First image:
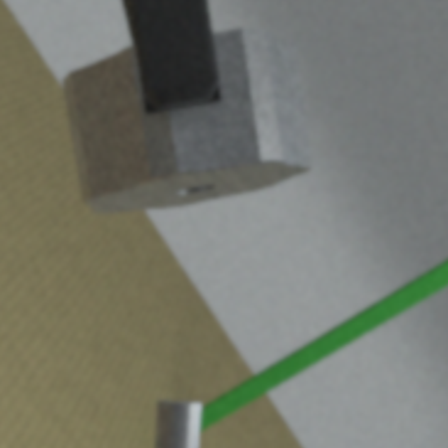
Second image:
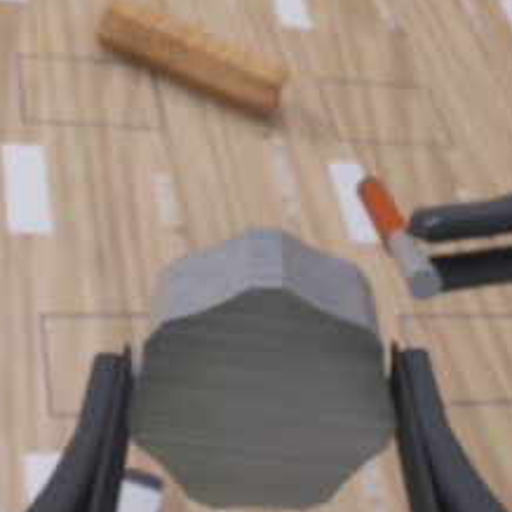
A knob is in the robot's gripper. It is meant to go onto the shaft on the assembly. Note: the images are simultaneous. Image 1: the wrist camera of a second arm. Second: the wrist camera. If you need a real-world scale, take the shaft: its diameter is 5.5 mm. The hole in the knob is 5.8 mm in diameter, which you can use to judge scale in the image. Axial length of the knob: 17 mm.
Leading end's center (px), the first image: (196, 189)
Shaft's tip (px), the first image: (178, 402)
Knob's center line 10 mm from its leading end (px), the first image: (185, 119)
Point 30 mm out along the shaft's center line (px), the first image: (194, 155)
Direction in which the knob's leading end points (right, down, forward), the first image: [0.16, 0.98, 0.14]
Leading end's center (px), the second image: (261, 337)
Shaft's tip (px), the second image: (424, 285)
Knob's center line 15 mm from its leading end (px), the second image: (262, 398)
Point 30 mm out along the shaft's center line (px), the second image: (456, 341)
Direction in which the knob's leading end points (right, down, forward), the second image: [0.00, -0.46, 0.89]
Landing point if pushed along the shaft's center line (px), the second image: (261, 282)
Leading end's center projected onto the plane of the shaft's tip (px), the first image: (183, 394)
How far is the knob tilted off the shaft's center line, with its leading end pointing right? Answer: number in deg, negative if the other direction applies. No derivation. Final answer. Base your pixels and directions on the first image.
12.9
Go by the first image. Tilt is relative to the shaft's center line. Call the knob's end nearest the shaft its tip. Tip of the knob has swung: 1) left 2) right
2
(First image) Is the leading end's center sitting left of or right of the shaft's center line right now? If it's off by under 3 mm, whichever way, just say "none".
none
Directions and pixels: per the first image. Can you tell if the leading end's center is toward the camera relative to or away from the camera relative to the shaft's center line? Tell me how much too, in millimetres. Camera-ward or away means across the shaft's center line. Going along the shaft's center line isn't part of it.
Away, 27 mm
